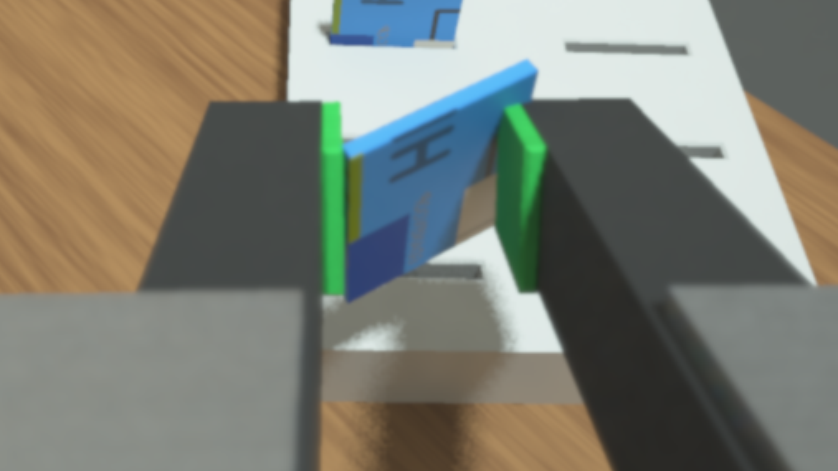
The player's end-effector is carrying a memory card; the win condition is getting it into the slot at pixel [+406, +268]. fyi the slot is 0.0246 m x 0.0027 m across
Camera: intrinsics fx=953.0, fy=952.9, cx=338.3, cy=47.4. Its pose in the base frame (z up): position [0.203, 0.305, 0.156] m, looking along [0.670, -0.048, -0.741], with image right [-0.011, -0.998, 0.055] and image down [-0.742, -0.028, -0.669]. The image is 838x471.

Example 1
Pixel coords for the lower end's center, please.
(422, 256)
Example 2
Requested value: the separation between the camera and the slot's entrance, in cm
15.7 cm
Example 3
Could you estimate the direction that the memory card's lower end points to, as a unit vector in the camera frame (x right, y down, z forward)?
[0.00, 0.66, 0.75]
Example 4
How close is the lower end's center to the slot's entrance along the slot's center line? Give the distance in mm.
26 mm
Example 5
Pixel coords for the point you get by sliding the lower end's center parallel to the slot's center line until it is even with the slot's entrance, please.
(402, 343)
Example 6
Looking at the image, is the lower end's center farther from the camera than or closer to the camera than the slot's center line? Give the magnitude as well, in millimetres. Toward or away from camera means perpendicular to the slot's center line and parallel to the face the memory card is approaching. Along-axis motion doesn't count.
13 mm closer
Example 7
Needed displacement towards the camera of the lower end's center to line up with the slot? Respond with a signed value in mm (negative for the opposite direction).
-13
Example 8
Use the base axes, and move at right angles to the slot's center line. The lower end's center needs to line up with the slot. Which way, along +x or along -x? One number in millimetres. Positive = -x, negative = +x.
-13
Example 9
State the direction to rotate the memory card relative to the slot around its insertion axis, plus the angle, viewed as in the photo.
clockwise, 29°
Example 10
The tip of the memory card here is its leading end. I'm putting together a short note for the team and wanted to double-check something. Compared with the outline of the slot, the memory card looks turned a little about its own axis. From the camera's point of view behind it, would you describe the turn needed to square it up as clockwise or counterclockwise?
Clockwise
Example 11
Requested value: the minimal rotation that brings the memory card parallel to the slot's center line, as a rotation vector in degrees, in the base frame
[3, 1, 0]
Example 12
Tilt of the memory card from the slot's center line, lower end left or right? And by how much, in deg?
3 deg right
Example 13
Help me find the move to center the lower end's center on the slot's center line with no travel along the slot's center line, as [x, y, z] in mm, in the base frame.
[12.7, -1.5, 0.0]
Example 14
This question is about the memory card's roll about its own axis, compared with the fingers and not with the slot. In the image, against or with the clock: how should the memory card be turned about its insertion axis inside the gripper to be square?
with the clock
